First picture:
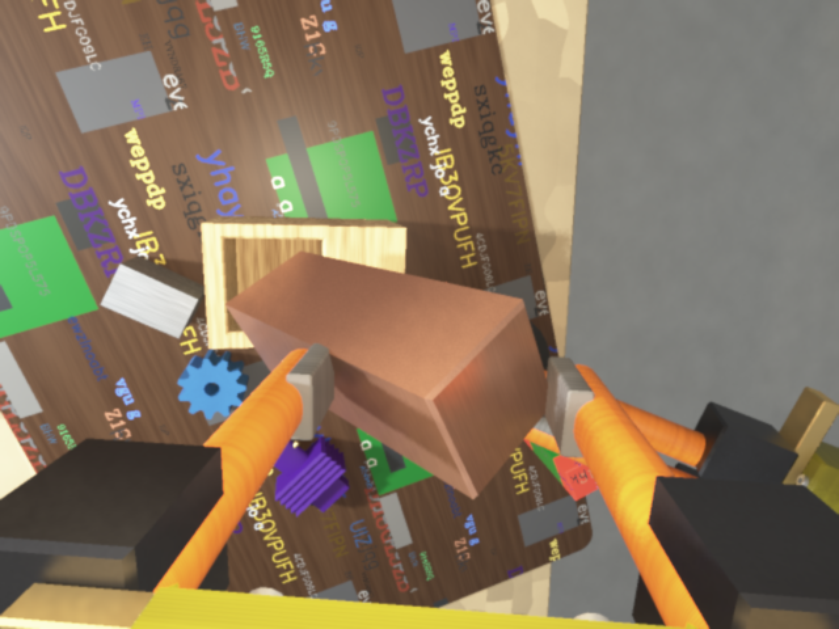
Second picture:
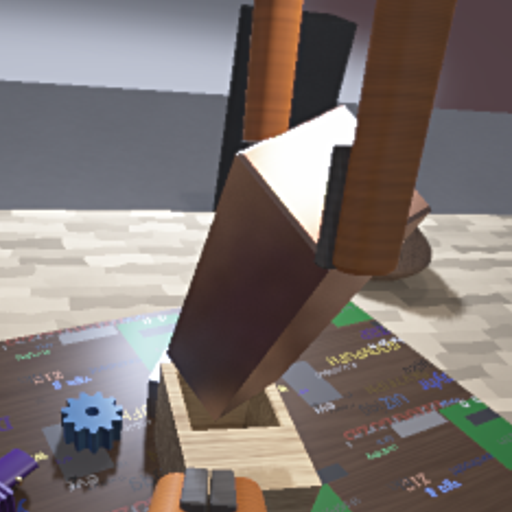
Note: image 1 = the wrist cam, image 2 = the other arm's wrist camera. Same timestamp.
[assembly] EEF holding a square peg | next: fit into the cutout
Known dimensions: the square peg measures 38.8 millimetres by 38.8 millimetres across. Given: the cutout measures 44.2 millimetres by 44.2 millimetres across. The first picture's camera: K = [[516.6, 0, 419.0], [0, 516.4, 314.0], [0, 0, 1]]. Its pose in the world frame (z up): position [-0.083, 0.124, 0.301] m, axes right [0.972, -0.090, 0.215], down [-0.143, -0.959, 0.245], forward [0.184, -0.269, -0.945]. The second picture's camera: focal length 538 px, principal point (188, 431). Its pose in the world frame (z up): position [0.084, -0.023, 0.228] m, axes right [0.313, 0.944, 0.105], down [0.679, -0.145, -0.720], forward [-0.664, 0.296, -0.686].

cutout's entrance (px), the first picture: (275, 286)
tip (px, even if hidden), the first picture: (285, 312)
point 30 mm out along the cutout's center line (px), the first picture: (272, 300)
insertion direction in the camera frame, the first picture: [-0.21, -0.24, 0.95]
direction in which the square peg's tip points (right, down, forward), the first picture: [-0.66, -0.20, 0.73]
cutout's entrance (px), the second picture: (226, 397)
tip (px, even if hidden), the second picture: (222, 368)
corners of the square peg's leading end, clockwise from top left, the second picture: (168, 355), (229, 320), (274, 380), (214, 419)
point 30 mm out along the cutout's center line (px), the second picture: (236, 348)
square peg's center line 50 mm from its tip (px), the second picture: (255, 314)
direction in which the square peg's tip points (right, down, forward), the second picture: [-0.19, 0.30, 0.94]
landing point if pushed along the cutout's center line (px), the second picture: (215, 404)
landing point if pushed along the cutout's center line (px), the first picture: (286, 301)
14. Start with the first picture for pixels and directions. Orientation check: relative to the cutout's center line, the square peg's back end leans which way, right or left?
right
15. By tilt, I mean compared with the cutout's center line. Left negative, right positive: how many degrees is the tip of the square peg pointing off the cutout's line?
-29°
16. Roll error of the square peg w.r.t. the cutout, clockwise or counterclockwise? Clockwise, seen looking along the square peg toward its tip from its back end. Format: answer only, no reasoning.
counterclockwise
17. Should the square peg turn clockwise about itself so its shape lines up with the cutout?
yes
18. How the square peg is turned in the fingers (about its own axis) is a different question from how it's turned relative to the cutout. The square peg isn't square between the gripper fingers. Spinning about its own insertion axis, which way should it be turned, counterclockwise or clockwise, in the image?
clockwise
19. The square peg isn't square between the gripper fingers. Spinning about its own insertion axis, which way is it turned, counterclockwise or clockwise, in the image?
counterclockwise
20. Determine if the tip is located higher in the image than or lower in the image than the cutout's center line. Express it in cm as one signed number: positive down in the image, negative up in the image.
+0.73
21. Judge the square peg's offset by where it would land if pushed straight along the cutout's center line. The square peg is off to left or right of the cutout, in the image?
Right
